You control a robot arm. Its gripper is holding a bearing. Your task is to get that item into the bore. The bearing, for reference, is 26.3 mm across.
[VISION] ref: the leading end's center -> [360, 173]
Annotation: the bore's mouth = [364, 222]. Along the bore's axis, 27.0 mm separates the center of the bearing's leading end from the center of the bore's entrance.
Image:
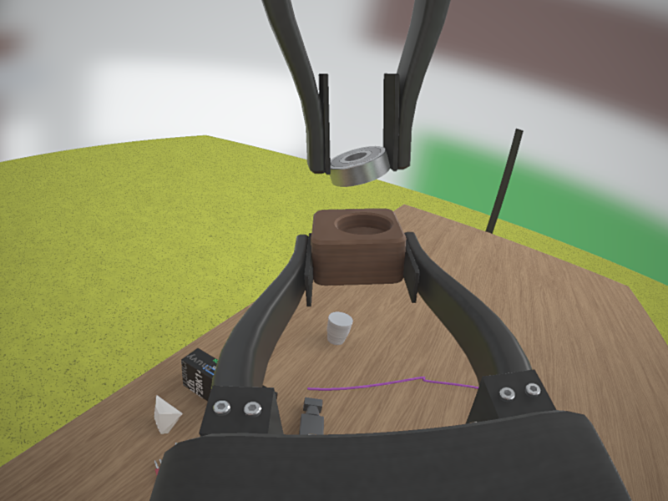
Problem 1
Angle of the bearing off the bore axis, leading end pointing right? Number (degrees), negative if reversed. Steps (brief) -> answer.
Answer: Leading end at [360, 173]
10 mm back along its center line: [354, 152]
If it were straight, that would be at [360, 151]
The difference has a component of 6.2 px left
At about 2.36 px/mm, that's 6.2 / 2.36 = 2.6 mm
Its back end leans asin(2.6 / 10) = 15° that way, so its leading end points right
Final answer: 15
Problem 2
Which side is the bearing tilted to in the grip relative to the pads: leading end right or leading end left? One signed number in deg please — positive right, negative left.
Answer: 16
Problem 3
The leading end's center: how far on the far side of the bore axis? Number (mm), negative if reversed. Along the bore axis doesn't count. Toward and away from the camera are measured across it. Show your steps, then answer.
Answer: Leading end at [360, 173], bore at [364, 222]
Gap along the axis ≈ 27.0 mm
Pushed straight in, it lands at [360, 230]
Its miss has a component of 8.3 px towards the camera
Scale that way ≈ 0.83 px/mm
Offset = 8.3 / 0.83 = 10.0 mm
Final answer: -10.0
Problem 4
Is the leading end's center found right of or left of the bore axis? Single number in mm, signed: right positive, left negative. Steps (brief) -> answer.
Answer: Leading end at [360, 173], bore at [364, 222]
Gap along the axis ≈ 27.0 mm
Pushed straight in, it lands at [360, 230]
Its miss has a component of 3.4 px left
Scale that way ≈ 2.12 px/mm
Offset = 3.4 / 2.12 = 1.6 mm
Final answer: -1.6
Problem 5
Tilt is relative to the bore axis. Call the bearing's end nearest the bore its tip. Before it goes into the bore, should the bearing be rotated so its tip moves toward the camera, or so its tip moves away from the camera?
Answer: It should be rotated so its tip moves toward the camera.
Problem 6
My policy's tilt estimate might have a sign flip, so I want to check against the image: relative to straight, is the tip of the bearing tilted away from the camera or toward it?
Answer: The tip is tilted away from the camera.
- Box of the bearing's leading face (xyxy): [331, 162, 390, 186]
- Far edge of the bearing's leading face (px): [360, 164]
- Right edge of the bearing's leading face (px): [390, 166]
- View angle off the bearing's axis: 71°
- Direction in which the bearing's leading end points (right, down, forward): [0.29, 0.83, 0.48]
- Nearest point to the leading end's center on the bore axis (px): [364, 168]
